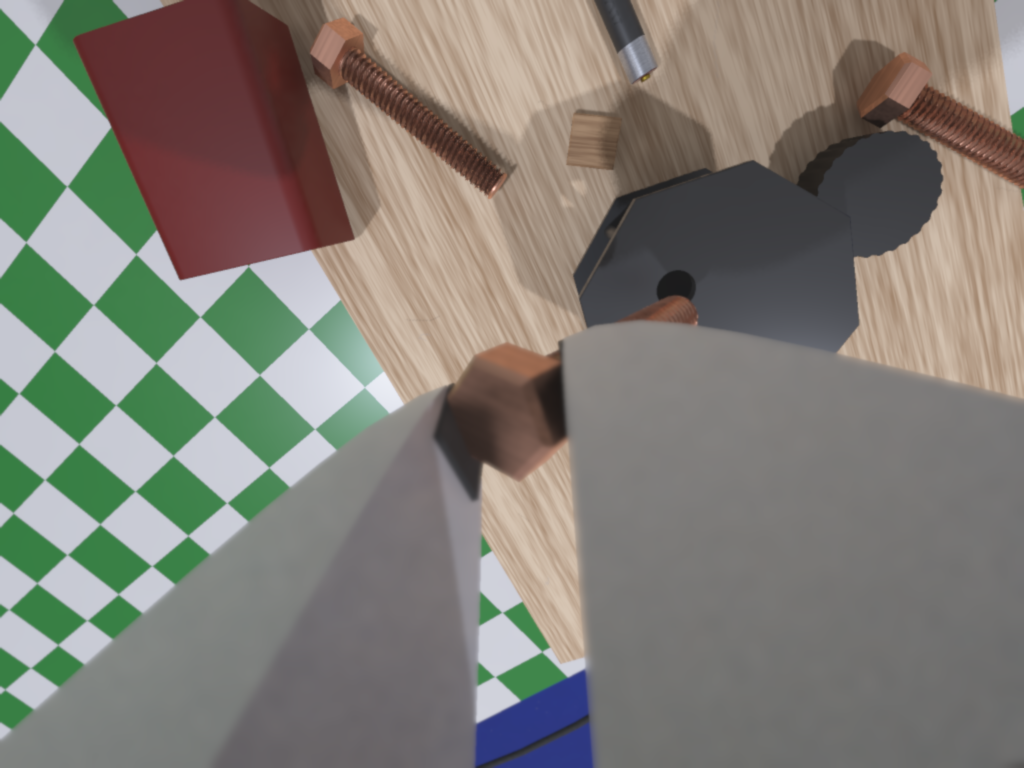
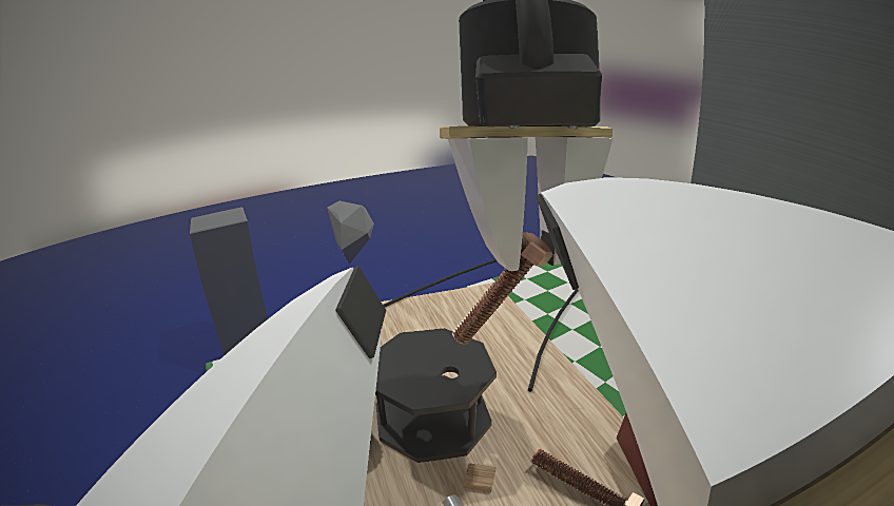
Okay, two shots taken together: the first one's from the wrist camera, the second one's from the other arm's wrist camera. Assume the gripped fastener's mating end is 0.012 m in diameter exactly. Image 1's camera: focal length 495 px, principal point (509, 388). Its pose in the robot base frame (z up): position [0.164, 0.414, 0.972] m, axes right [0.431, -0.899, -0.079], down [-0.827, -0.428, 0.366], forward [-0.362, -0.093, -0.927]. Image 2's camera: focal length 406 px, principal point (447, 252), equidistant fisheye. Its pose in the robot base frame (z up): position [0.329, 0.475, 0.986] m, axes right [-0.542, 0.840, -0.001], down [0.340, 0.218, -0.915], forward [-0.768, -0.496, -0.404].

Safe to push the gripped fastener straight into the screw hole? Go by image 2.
No. Tilt the gripped fastener's back end 33 degrees to the left, pivoting on its tip. Shift the gripped fastener 5.9 mm to the left and 1.9 mm nearer to the camera. Then guide it straight in.
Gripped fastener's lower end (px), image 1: (676, 316)
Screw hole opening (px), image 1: (676, 289)
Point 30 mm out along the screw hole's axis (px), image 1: (702, 310)
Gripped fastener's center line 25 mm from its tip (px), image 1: (637, 339)
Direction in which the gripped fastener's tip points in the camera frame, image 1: [0.61, -0.32, 0.73]
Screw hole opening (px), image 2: (450, 372)
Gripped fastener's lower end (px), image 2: (459, 337)
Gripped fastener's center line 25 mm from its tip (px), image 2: (483, 310)
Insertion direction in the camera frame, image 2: [0.00, 0.91, 0.40]
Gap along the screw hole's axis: 26.9 mm
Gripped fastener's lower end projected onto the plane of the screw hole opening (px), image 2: (459, 370)
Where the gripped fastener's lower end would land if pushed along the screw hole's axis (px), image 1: (657, 297)
